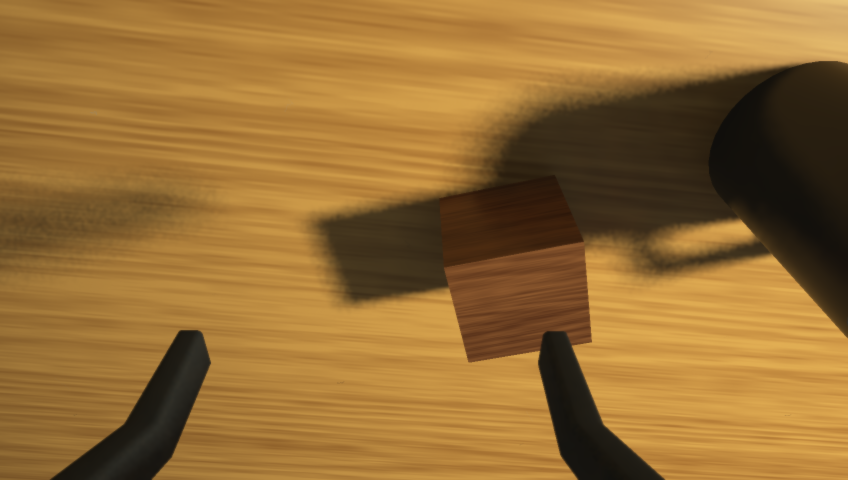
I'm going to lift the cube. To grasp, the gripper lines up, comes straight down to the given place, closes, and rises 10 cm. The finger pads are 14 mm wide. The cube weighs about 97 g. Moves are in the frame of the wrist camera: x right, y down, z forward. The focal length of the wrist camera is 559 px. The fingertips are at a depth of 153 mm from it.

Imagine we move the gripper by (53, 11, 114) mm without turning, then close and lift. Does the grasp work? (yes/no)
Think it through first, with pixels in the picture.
Open fingertips: (410, 325) and (600, 326)
Their height above the table: 33 mm
Way in: clear.
The fingers overlap it by 22 mm from their tips.
They meet a corner or a slope.
That's too steep for friction to hold.
Answer: no
